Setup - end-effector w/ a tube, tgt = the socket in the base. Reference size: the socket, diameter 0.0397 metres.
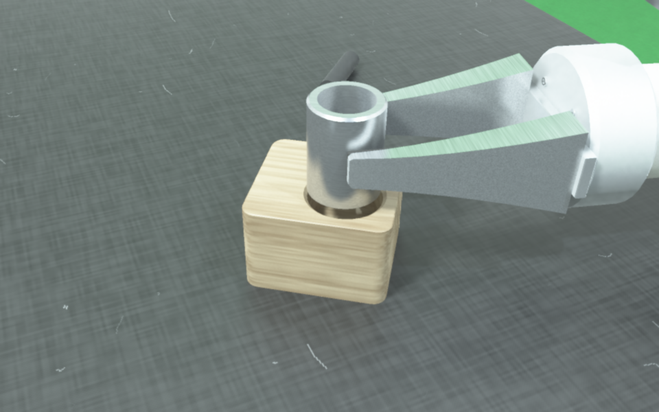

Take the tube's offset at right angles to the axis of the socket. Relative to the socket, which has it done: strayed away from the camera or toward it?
away

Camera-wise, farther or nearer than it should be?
Farther

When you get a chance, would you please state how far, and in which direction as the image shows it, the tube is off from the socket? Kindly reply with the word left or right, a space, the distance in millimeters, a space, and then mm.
left 0.8 mm

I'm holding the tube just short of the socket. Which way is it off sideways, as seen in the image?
Left.

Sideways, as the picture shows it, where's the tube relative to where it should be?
Too far left
